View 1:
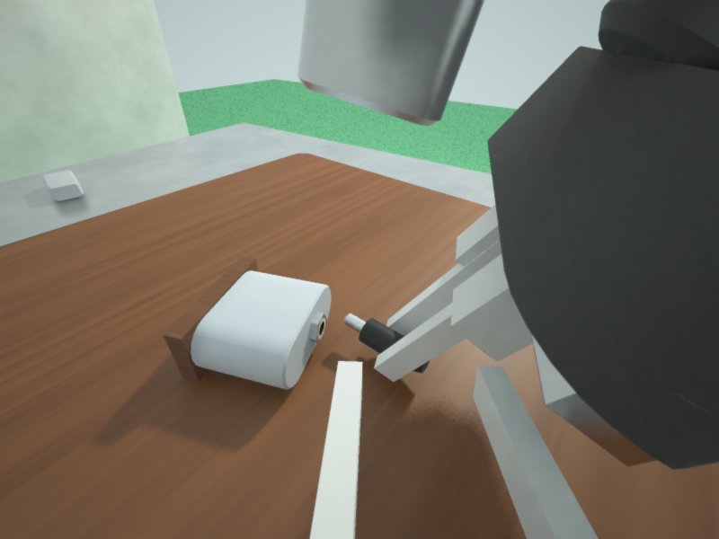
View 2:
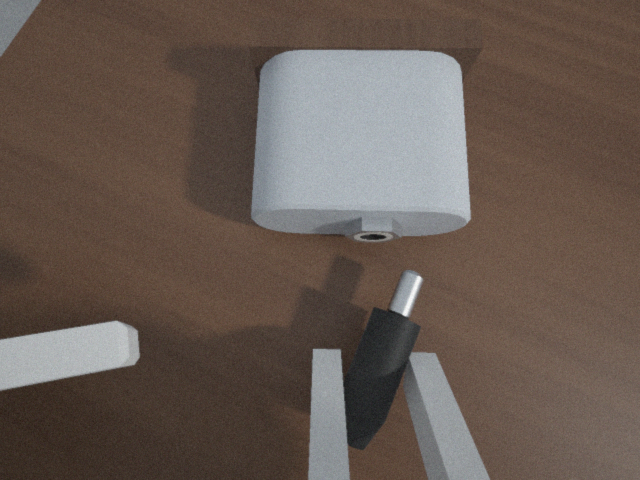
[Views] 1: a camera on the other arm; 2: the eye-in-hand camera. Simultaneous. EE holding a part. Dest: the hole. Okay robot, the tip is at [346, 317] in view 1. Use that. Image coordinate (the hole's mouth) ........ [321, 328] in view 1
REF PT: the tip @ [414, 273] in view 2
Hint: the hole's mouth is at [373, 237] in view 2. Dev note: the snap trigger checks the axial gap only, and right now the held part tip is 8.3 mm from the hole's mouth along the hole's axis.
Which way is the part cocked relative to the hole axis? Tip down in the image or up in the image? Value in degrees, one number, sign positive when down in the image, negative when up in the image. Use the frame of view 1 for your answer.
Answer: -17
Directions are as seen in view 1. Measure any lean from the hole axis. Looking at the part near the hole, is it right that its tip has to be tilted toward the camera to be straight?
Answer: Yes
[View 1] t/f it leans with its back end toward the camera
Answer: true
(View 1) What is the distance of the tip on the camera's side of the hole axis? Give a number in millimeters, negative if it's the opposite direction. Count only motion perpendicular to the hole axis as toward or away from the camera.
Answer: -7
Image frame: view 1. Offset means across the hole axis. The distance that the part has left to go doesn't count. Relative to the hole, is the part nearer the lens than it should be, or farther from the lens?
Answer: Farther
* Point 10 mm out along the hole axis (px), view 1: [344, 333]
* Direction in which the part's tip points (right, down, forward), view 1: [-0.80, -0.40, 0.46]
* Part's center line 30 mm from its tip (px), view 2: [365, 397]
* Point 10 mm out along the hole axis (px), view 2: [373, 279]
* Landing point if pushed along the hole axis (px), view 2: [413, 238]
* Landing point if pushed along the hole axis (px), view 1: [329, 314]
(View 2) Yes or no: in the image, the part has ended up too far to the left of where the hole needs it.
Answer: No
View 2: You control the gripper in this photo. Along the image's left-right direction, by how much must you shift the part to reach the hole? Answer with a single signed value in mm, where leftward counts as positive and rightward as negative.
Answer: +9 mm
